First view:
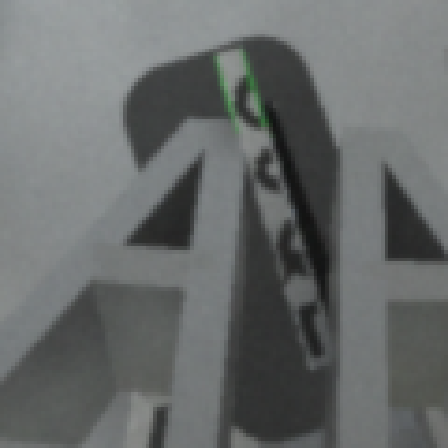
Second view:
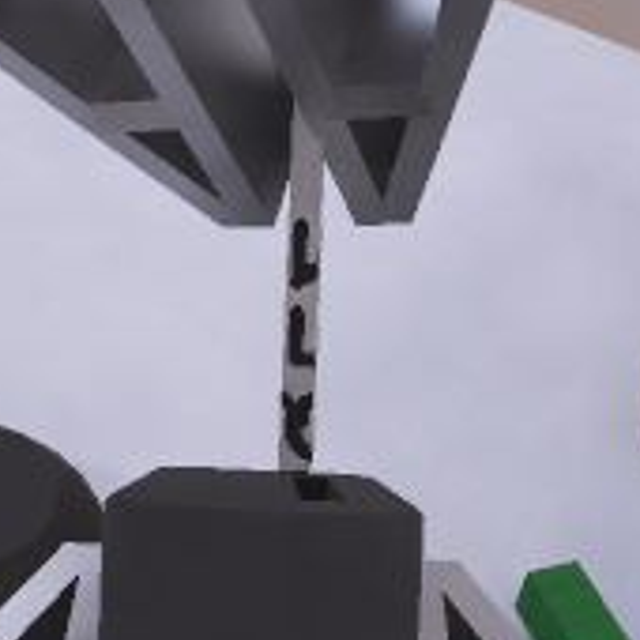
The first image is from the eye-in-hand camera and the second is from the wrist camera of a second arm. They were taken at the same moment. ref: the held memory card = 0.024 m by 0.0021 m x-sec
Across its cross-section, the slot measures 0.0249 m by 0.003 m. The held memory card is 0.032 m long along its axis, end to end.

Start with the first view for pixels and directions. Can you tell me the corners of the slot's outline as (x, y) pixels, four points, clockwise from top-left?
[243, 110], [272, 100], [356, 330], [327, 340]

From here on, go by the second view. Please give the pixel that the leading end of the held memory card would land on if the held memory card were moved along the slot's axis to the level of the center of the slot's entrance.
[297, 484]

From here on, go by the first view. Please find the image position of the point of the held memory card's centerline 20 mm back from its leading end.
[277, 207]

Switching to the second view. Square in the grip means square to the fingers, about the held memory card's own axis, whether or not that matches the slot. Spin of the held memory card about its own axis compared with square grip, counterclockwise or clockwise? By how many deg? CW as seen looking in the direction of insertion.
Counterclockwise, 20°

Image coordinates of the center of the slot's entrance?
[315, 487]

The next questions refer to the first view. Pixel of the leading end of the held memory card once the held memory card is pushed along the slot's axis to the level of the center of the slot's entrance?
[279, 205]

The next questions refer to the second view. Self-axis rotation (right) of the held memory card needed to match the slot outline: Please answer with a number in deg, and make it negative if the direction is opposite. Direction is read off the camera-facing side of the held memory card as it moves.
3

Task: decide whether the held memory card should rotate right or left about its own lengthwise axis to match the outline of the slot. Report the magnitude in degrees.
Right, 3°

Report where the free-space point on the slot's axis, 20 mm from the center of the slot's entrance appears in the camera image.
[326, 225]

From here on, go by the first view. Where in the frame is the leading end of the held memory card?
[279, 206]

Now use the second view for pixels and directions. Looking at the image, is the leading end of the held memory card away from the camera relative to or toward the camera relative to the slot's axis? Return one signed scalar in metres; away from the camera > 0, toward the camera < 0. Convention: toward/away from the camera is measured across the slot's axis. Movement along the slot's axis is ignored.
0.002

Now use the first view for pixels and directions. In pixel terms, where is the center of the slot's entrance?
[299, 220]

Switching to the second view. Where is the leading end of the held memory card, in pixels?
[297, 464]

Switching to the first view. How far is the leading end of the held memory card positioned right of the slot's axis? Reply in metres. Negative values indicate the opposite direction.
-0.002

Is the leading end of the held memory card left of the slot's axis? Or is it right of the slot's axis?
Left
